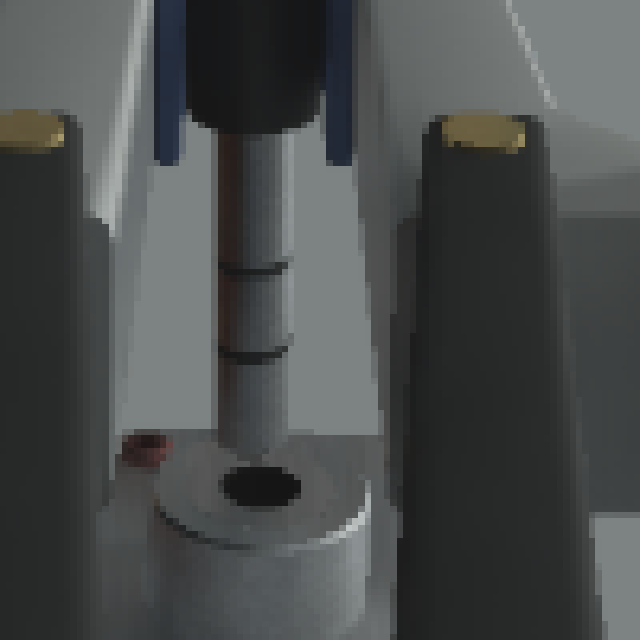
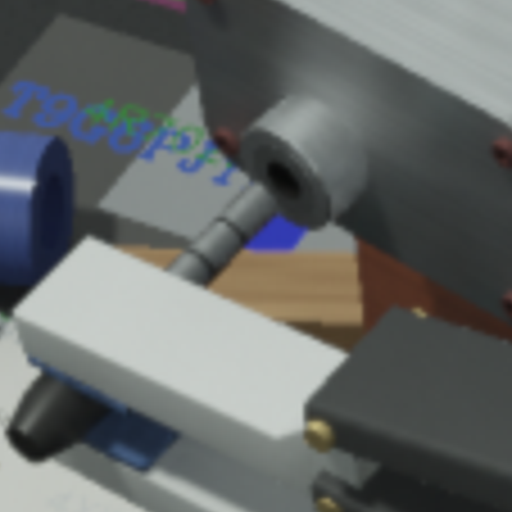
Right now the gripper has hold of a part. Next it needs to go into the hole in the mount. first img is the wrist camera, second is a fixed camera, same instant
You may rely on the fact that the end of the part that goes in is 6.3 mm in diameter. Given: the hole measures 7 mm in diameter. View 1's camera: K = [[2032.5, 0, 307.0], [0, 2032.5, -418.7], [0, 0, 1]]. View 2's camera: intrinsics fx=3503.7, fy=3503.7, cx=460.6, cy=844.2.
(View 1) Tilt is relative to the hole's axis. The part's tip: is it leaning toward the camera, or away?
away
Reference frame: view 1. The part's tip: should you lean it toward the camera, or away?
toward
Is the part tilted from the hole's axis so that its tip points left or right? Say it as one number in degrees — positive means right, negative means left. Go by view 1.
2.2
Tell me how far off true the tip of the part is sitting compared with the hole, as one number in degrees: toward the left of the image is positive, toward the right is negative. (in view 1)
-2.2°
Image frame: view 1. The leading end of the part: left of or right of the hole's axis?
Left
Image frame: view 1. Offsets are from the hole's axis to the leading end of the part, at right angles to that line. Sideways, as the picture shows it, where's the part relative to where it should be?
Too far left
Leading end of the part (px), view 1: (250,442)
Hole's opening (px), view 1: (260,487)
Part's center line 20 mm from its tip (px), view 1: (252,220)
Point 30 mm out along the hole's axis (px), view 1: (278,140)
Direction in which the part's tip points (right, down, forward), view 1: [-0.01, 0.99, 0.17]
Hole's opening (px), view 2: (283,180)
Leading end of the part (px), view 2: (265,196)
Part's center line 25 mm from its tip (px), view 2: (164,300)
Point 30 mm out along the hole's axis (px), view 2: (148,292)
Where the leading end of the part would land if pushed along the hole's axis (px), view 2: (281,183)
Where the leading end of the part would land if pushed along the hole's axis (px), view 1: (248,482)
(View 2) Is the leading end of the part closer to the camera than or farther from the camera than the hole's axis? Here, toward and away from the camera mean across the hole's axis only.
Farther
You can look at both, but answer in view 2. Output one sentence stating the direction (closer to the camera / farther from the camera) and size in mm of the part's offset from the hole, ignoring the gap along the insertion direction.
The part is 1.2 mm farther from the camera.
